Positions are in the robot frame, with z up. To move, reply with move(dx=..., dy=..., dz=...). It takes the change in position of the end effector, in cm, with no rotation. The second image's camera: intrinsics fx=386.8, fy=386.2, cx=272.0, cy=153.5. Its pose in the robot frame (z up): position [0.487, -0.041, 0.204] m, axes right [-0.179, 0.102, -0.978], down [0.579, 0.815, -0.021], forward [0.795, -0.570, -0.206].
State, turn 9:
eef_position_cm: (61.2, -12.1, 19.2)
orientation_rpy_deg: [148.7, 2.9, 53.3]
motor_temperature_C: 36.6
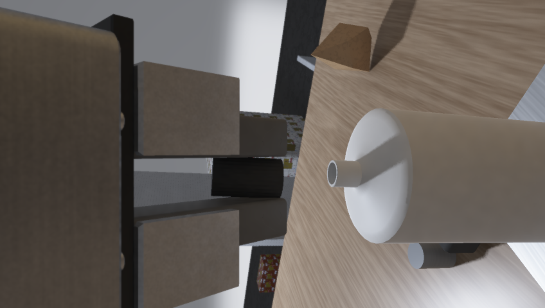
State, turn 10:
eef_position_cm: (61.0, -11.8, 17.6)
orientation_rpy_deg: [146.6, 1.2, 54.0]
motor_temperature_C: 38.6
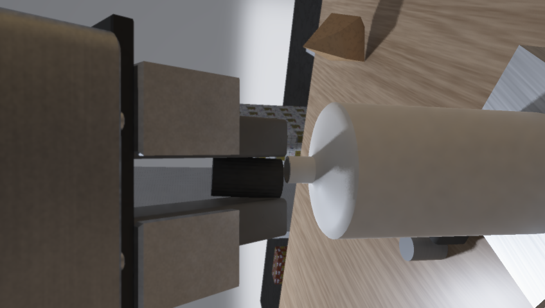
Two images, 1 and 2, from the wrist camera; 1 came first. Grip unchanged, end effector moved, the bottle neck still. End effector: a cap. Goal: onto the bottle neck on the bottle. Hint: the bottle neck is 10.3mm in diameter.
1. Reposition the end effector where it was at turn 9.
move(dx=0.2, dy=-0.3, dz=1.6)
